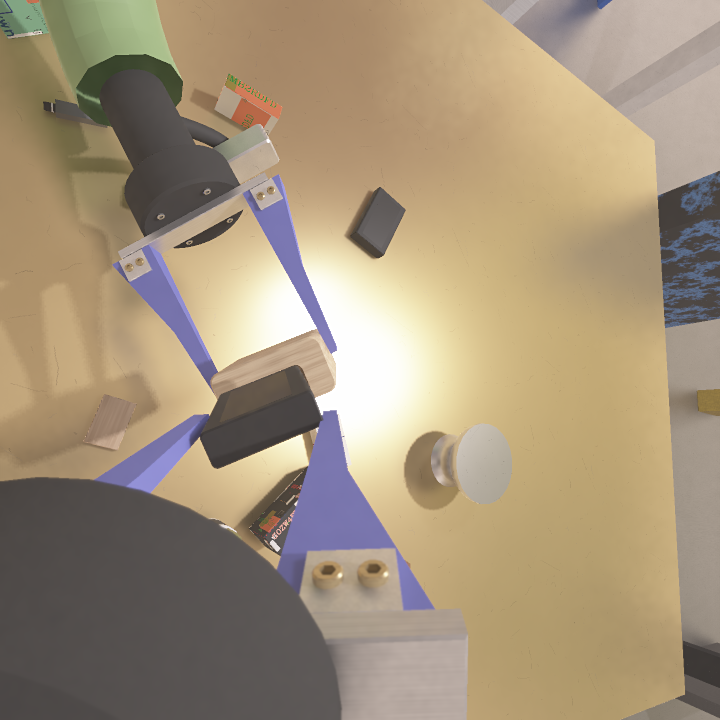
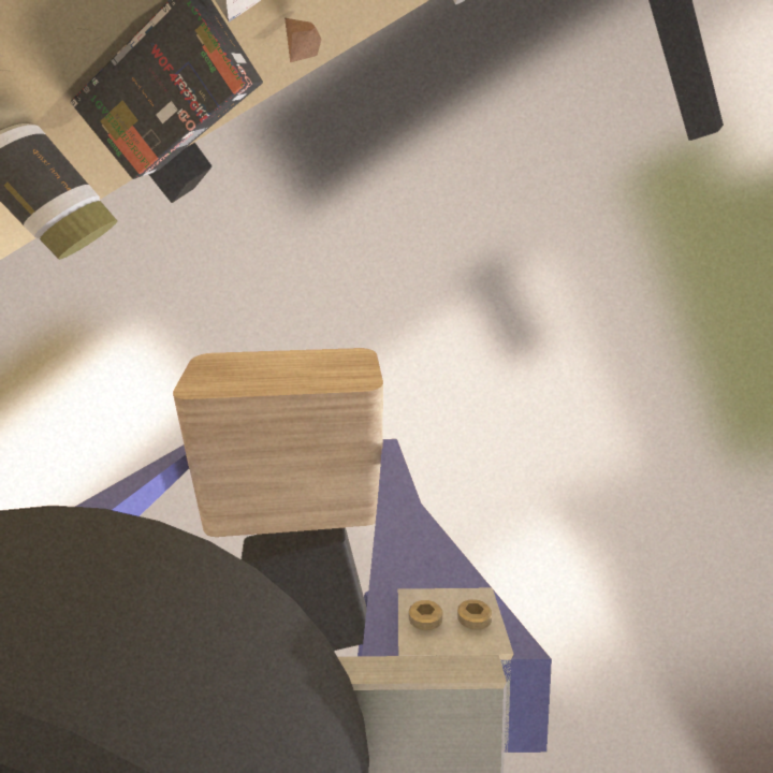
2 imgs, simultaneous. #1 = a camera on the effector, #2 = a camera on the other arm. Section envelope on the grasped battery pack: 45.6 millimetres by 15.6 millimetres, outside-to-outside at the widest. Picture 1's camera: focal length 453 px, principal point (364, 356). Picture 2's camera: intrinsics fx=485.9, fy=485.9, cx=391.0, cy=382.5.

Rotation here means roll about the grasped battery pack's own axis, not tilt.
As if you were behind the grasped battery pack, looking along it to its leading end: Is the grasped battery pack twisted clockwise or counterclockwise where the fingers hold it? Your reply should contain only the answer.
counterclockwise
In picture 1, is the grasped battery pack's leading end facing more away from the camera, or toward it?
away
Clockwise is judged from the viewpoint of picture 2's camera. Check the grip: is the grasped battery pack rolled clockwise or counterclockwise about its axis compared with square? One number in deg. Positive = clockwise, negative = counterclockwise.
+18
